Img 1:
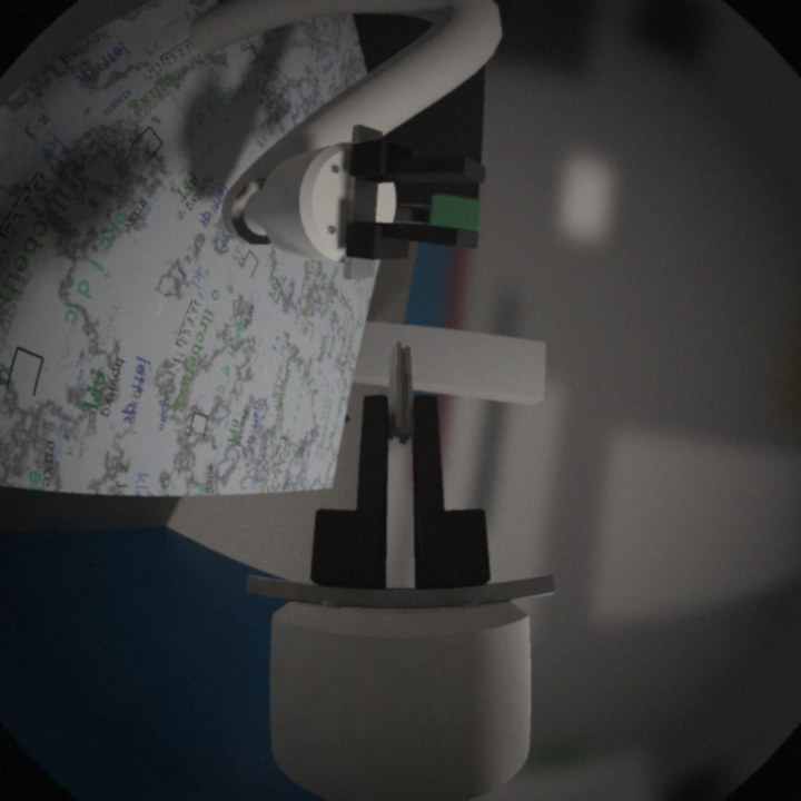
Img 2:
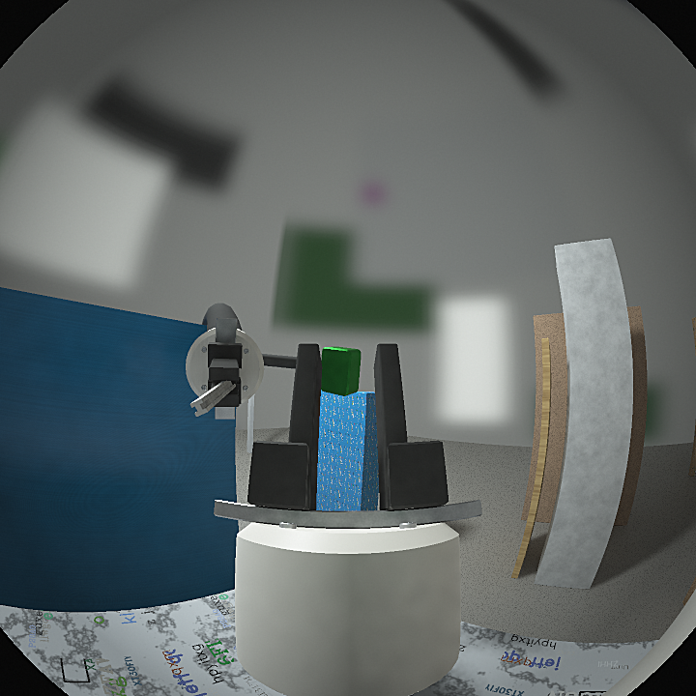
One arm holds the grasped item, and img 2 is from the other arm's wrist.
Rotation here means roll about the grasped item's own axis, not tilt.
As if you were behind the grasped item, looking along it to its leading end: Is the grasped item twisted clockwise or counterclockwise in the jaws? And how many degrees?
28 degrees clockwise

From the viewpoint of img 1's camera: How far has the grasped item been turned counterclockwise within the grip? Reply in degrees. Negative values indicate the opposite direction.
-28

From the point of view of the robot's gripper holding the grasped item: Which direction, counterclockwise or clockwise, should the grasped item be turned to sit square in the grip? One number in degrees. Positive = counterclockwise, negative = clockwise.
+28

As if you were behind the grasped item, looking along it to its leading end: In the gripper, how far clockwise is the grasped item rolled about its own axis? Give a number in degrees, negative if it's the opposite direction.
+28
